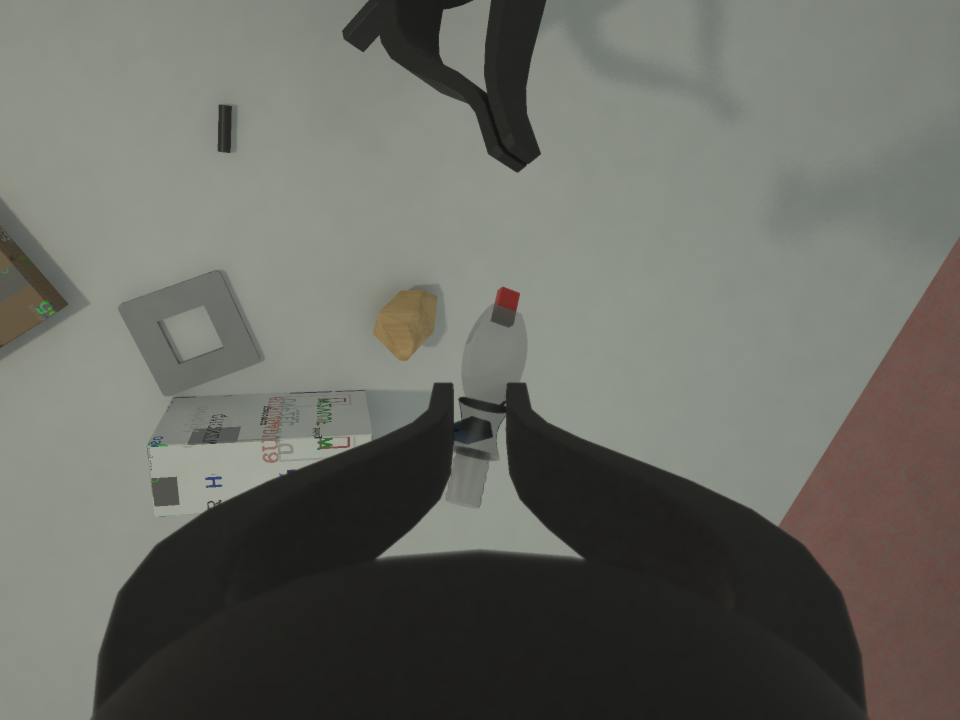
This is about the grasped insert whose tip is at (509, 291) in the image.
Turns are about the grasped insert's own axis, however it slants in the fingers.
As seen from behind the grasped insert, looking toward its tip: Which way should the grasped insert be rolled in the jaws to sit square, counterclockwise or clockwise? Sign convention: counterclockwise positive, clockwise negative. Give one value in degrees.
23
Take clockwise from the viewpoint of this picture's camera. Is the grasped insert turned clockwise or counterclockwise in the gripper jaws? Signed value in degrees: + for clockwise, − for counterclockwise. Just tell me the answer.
23
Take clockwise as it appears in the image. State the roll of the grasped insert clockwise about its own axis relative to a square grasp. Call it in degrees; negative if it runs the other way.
23
